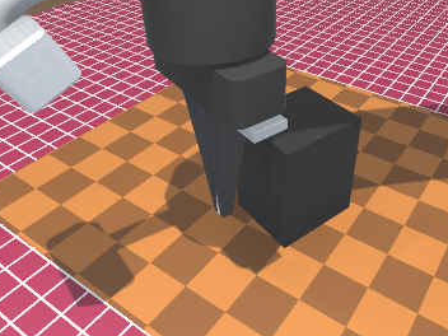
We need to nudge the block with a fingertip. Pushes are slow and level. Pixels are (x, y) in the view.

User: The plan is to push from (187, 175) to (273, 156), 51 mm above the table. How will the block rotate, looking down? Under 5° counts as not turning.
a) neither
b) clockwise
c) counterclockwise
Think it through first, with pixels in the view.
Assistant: In the view, it goes mostly right.
The center of mass is at (295, 164). Projected to the push's height, it's at (296, 152).
The push's line passes through the center of mass.
Pushing right, through the center of mass, slides it with almost no turn.
Answer: a
